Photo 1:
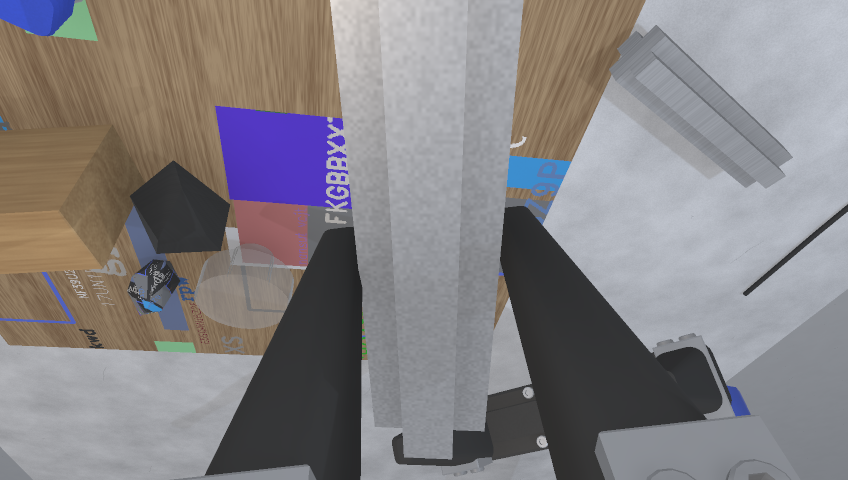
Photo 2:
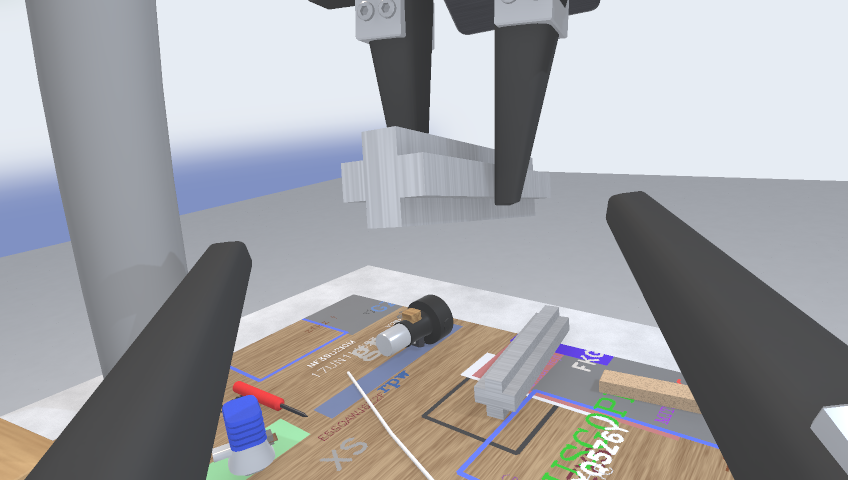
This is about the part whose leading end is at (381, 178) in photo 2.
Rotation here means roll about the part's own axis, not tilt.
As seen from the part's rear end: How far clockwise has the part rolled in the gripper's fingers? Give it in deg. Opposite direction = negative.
+6
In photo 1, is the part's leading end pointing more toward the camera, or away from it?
away
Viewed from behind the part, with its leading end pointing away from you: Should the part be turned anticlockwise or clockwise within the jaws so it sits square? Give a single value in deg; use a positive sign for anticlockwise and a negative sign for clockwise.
+6
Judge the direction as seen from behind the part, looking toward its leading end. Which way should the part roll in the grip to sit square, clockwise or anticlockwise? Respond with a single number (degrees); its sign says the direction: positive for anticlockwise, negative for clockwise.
+6
